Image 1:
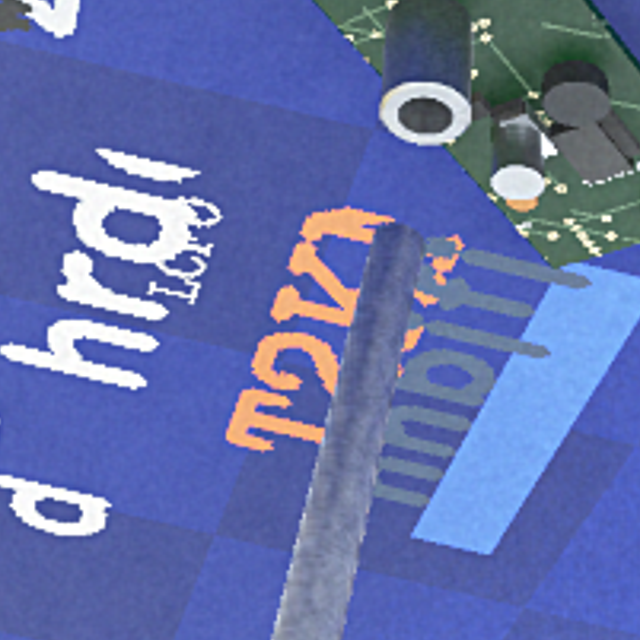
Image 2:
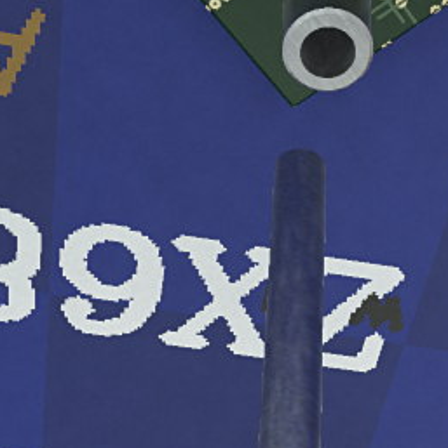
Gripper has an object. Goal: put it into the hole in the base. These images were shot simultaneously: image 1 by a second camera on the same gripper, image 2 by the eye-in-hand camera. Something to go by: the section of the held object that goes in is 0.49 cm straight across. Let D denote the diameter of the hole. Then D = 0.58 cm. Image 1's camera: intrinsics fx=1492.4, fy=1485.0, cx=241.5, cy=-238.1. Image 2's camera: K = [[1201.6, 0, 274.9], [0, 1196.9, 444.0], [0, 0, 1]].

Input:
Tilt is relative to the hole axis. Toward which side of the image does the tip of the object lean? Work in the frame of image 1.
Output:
Right
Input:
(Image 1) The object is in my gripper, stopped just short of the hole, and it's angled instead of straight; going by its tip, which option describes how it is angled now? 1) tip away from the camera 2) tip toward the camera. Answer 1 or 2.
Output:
1
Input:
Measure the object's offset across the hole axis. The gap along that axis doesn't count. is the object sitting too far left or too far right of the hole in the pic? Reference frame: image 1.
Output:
too far left
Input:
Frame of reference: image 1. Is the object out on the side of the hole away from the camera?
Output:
No
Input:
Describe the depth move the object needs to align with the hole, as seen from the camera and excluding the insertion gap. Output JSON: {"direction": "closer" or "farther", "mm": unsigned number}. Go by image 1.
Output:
{"direction": "farther", "mm": 3}
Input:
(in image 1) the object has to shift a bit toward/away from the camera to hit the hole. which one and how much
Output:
away, 3 mm
